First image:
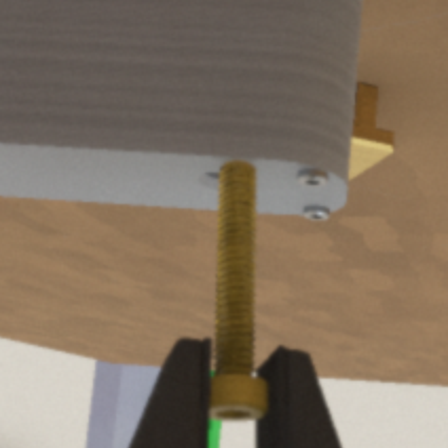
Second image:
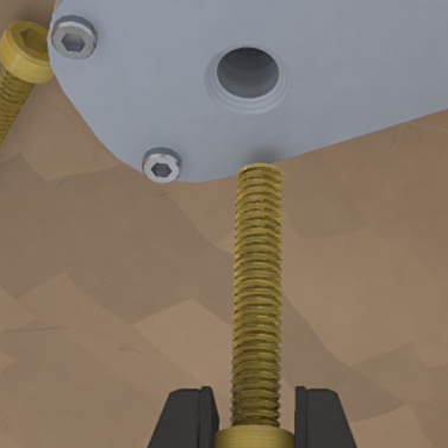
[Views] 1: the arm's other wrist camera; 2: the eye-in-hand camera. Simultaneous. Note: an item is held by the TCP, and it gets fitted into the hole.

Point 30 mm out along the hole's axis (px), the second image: (241, 273)
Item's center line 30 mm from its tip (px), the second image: (255, 397)
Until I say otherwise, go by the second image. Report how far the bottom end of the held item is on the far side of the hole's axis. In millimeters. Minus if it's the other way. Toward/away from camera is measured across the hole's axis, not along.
13.0
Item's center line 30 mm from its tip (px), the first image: (234, 351)
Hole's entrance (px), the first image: (225, 181)
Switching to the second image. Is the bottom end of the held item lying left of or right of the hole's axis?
Right
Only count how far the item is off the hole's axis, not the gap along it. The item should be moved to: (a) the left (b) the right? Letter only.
a
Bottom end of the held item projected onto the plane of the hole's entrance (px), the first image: (239, 158)
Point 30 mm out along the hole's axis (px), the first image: (207, 355)
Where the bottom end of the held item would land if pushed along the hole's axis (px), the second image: (260, 164)
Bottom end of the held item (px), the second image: (259, 174)
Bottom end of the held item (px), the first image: (238, 169)
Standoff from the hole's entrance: 1.8 mm
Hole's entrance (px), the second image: (247, 80)
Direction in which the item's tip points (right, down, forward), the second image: [0.00, -0.93, 0.37]
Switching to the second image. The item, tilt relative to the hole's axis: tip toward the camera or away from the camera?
Toward
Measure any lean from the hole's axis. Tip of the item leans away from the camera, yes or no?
No
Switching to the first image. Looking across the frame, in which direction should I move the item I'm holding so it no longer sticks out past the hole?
To the left.
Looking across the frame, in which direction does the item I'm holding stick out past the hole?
To the right.
